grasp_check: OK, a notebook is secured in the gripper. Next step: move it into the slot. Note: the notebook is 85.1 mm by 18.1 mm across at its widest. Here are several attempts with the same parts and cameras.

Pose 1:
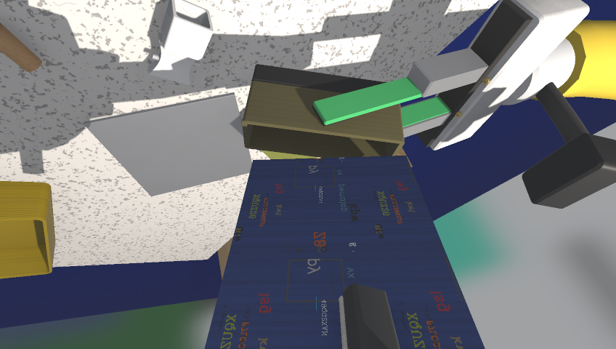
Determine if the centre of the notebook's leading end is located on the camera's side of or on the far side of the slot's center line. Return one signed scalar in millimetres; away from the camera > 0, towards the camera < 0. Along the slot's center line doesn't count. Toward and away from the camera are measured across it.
0.8
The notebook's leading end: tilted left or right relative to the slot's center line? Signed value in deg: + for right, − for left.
-4
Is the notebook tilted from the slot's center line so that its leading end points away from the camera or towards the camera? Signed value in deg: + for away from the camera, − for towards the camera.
20
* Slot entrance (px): (321, 145)
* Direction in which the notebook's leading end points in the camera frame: [0.01, -0.63, 0.78]

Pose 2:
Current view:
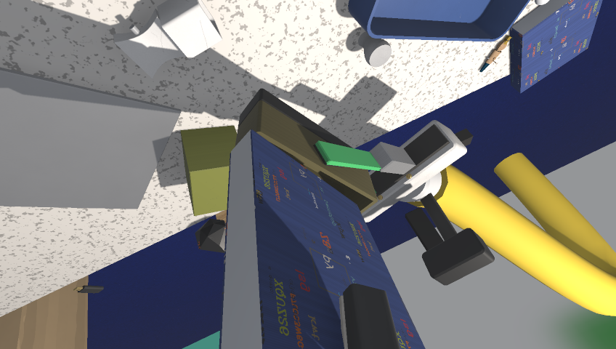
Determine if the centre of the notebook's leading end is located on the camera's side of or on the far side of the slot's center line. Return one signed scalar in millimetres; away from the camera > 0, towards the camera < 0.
-5.6
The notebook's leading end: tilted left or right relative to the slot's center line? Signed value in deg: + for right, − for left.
-6
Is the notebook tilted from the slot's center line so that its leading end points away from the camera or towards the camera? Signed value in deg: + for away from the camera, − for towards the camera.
8
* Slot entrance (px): (311, 183)
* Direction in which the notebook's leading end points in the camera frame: [-0.18, -0.56, 0.81]
